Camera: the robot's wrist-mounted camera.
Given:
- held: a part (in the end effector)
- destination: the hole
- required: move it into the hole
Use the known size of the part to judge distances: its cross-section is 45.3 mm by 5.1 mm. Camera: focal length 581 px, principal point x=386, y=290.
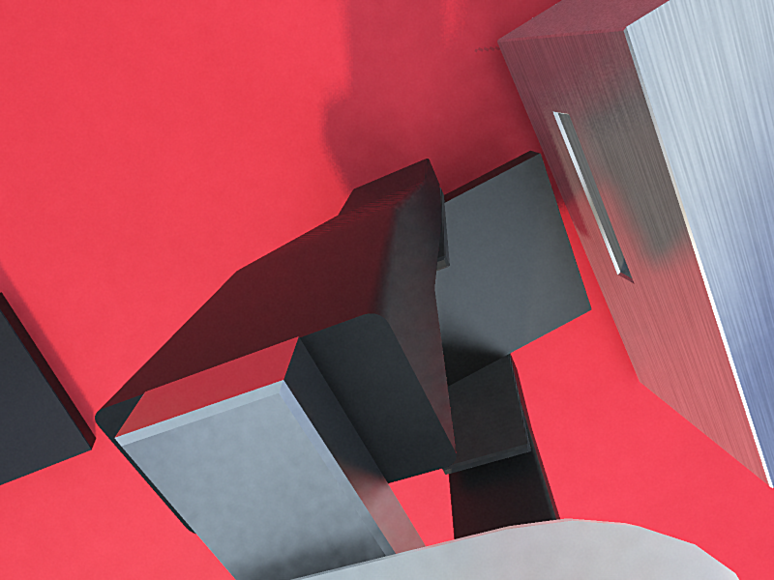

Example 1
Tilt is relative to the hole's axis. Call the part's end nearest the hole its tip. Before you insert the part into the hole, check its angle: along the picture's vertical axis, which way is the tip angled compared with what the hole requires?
Down
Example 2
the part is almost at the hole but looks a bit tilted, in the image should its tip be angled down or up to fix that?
its tip should be angled up.
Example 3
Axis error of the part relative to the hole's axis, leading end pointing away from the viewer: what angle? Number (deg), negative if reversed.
2
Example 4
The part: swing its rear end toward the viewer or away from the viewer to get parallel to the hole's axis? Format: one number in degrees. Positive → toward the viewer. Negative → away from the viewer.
-2
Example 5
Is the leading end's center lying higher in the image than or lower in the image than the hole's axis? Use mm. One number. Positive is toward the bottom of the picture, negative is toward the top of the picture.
2
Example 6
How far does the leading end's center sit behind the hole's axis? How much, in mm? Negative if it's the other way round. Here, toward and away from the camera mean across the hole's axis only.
7
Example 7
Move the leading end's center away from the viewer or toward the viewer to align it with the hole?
Toward
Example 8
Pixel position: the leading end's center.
x=563, y=233
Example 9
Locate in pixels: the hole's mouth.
x=595, y=201
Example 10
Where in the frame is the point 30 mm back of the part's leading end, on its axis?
x=457, y=289
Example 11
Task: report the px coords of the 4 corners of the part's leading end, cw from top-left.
x=531, y=150, x=540, y=152, x=592, y=309, x=582, y=302
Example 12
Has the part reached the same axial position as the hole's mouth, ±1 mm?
No
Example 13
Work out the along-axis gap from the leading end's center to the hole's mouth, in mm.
9 mm
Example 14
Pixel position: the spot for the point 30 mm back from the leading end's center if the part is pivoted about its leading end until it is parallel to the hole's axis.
x=461, y=296
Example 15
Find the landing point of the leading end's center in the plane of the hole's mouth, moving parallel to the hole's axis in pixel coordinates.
x=592, y=215
